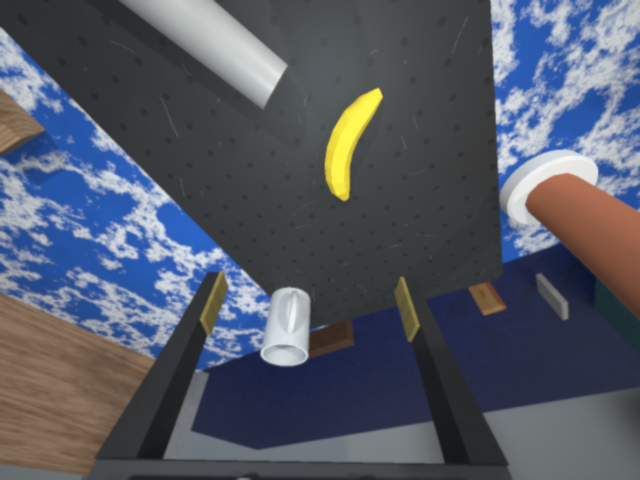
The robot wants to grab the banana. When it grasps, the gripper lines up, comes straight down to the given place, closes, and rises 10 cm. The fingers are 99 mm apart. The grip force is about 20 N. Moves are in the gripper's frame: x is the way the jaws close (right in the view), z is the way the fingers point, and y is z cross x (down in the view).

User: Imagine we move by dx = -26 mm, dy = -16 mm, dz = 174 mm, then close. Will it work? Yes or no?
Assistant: No

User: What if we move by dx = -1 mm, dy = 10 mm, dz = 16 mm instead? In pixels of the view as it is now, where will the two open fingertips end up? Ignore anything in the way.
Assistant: (235, 271) and (386, 276)

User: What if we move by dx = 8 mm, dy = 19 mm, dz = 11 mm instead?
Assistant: (248, 286) and (398, 291)
